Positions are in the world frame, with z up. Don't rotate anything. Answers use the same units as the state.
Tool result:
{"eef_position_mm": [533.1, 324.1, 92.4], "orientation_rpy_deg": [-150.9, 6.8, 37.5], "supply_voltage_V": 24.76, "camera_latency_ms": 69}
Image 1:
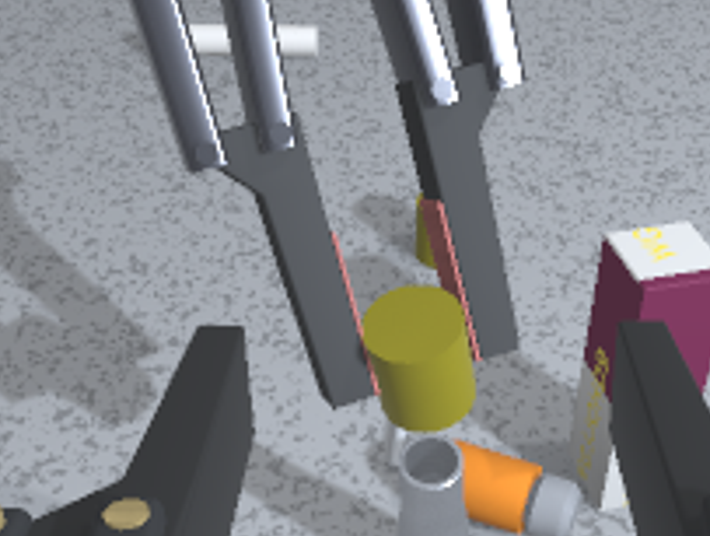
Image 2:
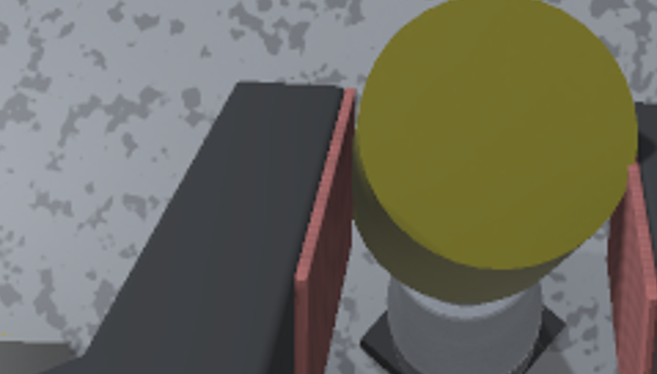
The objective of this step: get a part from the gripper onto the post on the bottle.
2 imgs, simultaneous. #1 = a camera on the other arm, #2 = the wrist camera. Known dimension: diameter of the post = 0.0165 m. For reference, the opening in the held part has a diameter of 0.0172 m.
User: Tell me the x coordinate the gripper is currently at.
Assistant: 533.1 mm

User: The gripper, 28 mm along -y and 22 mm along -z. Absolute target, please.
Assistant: [533.1, 296.1, 70.4]
